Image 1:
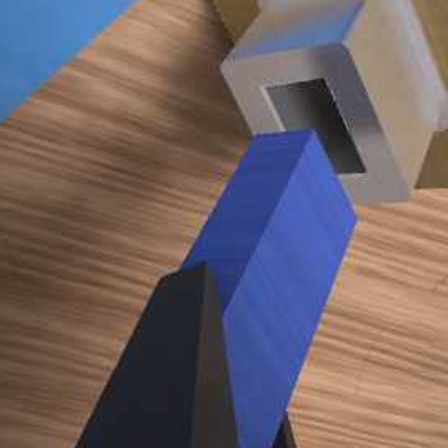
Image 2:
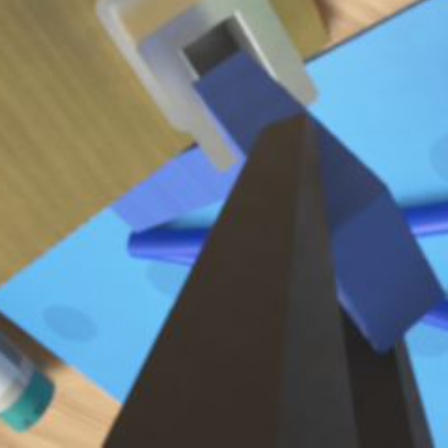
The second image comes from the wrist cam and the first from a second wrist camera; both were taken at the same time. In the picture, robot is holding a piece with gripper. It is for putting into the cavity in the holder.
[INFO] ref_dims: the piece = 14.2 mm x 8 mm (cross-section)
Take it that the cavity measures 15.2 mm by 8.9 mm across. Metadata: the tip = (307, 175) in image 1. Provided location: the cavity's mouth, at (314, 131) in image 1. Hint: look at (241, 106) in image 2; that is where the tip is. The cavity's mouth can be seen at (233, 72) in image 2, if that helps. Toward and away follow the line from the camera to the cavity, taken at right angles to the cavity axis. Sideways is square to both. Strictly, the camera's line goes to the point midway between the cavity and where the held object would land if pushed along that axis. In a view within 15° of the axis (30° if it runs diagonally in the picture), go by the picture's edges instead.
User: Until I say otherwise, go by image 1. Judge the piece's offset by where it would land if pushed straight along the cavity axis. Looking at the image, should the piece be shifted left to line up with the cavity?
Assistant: Yes
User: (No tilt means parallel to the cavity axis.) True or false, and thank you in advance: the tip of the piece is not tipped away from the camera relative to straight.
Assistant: True
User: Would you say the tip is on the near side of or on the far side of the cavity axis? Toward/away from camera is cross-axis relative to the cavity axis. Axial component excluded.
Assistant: near side
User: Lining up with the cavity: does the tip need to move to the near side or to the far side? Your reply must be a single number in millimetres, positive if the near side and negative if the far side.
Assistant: -1
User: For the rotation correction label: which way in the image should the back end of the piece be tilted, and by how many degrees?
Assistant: Left, 2°
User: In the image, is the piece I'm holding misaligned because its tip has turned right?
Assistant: No
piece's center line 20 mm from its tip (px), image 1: (245, 310)
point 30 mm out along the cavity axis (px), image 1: (217, 312)
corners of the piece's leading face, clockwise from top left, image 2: (189, 83), (241, 47), (289, 127), (240, 164)
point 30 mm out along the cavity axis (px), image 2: (328, 176)
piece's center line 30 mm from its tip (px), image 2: (344, 226)
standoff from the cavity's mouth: 9 mm
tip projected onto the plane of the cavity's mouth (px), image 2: (220, 81)
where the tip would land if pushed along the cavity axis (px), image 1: (330, 131)
